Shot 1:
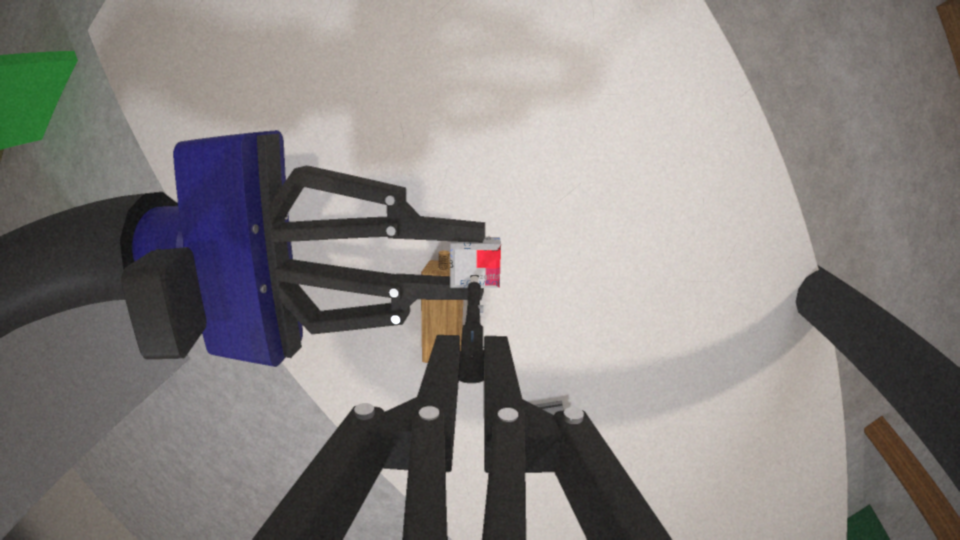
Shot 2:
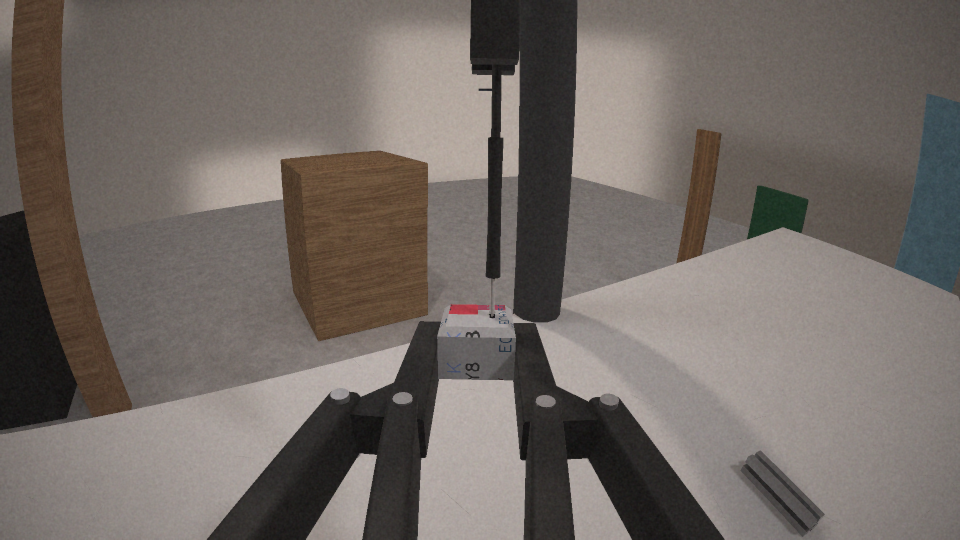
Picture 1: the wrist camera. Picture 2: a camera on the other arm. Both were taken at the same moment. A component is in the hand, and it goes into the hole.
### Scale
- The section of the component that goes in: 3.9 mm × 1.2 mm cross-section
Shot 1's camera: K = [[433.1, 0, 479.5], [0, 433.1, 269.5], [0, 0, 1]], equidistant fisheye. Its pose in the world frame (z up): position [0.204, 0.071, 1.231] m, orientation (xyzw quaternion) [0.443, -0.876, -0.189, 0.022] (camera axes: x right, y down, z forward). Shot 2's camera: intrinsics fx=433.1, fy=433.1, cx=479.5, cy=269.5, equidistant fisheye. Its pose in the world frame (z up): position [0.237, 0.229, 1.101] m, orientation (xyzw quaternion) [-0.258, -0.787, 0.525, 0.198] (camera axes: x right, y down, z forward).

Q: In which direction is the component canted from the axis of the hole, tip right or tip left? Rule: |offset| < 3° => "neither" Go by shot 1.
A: neither

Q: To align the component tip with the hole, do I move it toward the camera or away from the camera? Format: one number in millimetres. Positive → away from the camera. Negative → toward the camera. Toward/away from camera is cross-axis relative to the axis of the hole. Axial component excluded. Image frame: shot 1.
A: 0.0

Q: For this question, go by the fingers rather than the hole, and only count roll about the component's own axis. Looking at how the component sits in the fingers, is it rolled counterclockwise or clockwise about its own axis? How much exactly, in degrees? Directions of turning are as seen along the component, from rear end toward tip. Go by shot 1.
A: Unclear from this view: probably between 19° clockwise and 10° counterclockwise. A closer look or another angle would help.

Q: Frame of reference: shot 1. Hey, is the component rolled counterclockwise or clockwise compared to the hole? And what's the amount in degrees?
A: Hard to tell from this view: probably between 14° clockwise and 15° counterclockwise. A closer look or another angle would help.
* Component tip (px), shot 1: (474, 276)
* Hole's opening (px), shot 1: (474, 276)
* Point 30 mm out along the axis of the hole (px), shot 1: (473, 301)
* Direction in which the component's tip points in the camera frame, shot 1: [0.00, -0.33, 0.94]
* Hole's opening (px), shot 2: (492, 315)
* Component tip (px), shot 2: (492, 315)
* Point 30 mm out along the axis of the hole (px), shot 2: (494, 218)
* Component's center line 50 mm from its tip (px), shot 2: (495, 148)
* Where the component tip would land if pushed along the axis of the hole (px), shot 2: (492, 315)
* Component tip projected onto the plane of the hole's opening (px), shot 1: (474, 276)
